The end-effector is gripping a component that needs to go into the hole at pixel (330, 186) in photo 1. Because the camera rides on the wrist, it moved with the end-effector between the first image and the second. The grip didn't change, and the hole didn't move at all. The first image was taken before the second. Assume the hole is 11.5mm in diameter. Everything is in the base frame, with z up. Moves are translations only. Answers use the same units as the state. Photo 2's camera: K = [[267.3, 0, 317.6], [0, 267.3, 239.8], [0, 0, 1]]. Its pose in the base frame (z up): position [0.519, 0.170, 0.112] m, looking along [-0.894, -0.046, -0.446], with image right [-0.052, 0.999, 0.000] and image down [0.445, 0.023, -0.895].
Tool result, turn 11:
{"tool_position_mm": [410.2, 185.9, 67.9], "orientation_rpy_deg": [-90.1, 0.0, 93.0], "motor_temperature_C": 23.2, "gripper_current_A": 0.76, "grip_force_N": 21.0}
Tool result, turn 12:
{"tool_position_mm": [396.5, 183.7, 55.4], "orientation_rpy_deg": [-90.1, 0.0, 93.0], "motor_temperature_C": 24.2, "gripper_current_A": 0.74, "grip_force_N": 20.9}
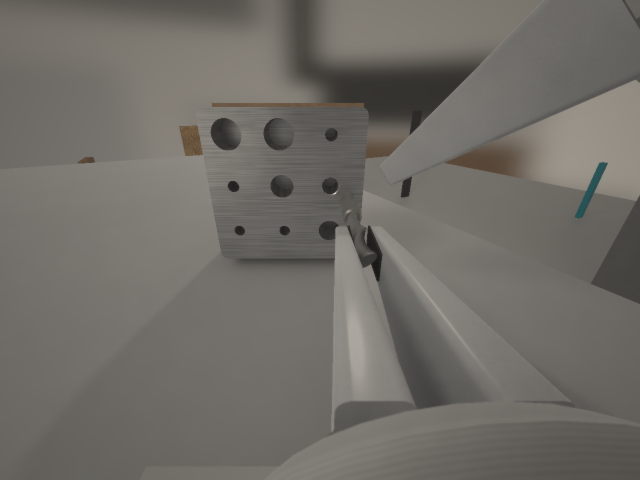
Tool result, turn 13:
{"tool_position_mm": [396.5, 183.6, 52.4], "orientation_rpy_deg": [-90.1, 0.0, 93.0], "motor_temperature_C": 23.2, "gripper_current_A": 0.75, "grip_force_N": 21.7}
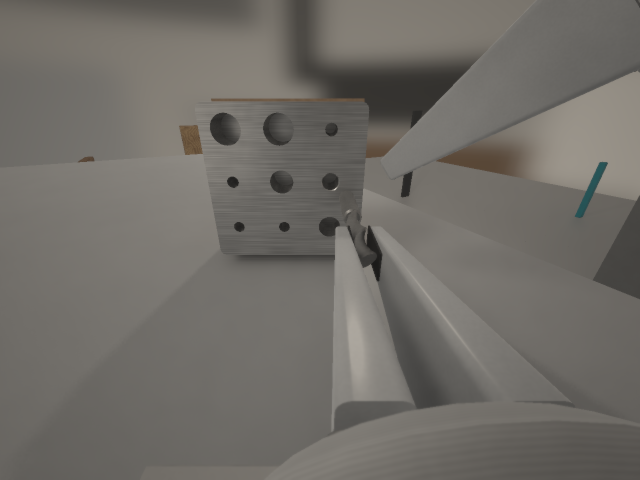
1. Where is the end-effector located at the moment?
[396.5, 183.6, 52.4]
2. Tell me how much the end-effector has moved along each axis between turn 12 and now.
[0.0, -0.1, -3.0]
